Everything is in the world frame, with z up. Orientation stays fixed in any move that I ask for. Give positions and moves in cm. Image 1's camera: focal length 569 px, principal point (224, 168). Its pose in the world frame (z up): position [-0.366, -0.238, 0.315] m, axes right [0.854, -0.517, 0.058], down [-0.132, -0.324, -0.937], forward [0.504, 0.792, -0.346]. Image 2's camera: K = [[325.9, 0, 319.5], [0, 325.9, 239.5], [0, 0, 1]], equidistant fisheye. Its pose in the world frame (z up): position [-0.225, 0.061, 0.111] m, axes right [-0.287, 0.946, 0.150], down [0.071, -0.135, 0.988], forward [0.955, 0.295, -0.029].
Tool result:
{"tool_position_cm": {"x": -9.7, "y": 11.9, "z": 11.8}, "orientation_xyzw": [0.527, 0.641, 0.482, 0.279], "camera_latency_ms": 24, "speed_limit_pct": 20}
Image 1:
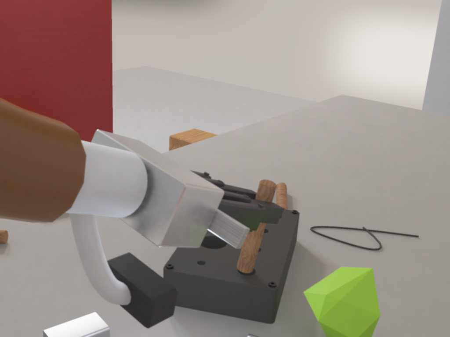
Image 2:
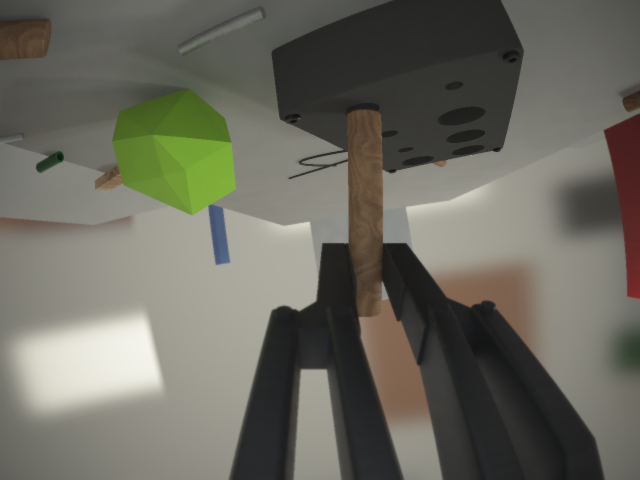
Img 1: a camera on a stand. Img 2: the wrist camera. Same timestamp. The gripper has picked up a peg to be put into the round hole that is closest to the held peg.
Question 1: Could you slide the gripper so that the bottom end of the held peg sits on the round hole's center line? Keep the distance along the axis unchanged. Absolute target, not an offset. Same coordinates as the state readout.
{"x": -9.4, "y": 12.0, "z": 11.8}

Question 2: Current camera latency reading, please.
24 ms
